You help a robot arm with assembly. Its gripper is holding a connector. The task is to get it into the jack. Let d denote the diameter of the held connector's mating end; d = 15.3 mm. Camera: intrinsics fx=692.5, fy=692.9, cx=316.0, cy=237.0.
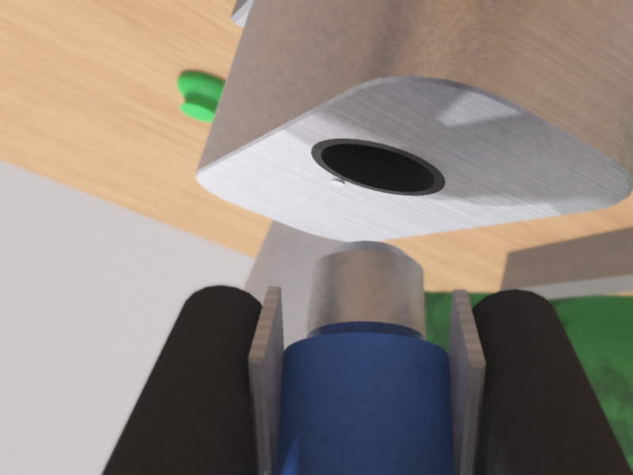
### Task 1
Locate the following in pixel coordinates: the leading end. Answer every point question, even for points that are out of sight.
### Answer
(366, 257)

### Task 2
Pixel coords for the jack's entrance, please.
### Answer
(377, 169)

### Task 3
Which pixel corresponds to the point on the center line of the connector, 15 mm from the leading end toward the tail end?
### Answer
(365, 365)

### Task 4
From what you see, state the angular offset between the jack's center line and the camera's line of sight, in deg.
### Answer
70°

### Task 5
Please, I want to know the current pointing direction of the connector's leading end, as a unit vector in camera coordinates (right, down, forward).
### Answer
[0.04, -0.90, 0.43]

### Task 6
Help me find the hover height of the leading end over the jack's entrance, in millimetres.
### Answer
11 mm

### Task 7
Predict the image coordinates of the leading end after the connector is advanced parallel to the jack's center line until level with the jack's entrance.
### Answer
(386, 182)

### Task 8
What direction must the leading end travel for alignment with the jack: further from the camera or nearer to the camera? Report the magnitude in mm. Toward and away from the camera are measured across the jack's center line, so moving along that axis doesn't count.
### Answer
nearer, 5 mm

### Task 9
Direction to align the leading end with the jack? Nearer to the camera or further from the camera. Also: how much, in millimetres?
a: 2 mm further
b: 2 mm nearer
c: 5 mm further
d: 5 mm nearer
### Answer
d

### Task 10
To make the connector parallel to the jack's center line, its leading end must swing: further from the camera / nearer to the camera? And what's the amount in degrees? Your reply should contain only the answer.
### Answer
nearer, 12°

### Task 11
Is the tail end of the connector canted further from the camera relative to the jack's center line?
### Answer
no
